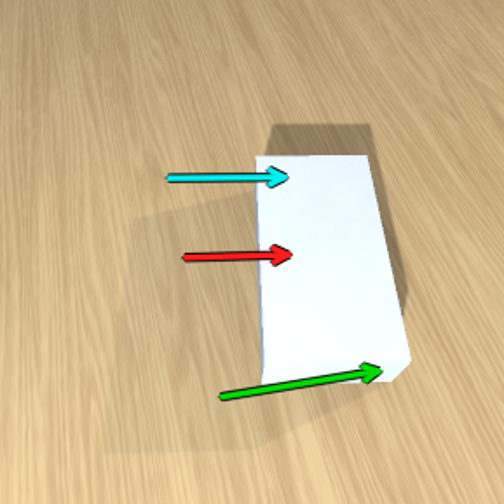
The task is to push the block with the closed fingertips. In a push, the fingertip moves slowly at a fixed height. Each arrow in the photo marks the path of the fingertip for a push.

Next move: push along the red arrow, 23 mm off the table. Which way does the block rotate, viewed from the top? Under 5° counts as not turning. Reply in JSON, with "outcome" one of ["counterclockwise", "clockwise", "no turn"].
{"outcome": "no turn"}
